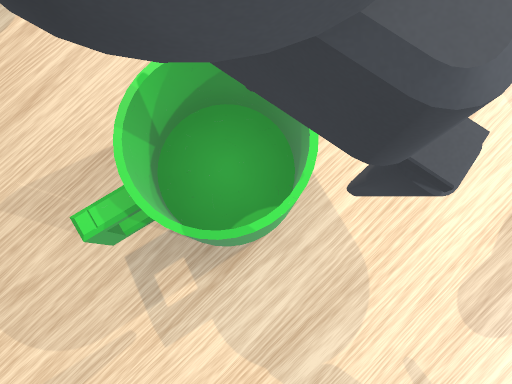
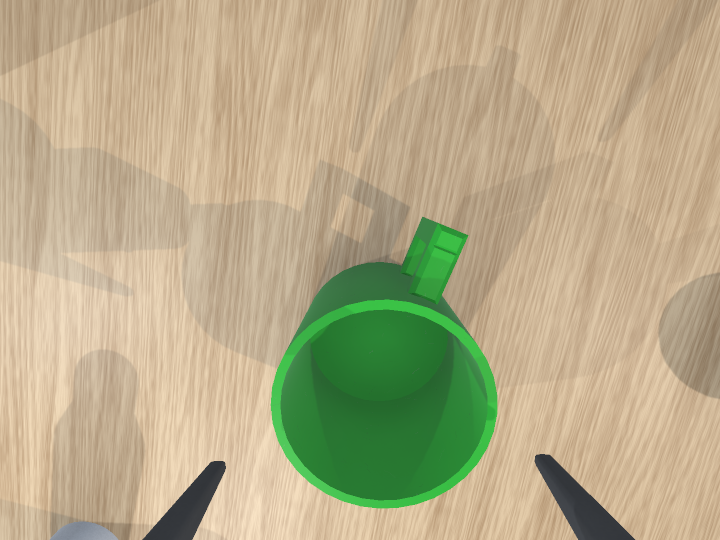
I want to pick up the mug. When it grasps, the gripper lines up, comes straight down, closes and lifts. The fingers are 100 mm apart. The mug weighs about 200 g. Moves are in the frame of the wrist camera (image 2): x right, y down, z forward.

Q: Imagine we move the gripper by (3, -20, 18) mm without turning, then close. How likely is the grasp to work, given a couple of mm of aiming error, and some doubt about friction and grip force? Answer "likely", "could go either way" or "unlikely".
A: could go either way

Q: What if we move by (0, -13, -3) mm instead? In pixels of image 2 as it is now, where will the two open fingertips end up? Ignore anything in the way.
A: (222, 430) and (539, 423)

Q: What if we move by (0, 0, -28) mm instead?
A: (190, 517) and (582, 510)

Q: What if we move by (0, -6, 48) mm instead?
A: (261, 399) and (487, 393)

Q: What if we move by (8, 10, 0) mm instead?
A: (249, 495) and (559, 489)

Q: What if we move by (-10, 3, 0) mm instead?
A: (194, 473) and (502, 467)
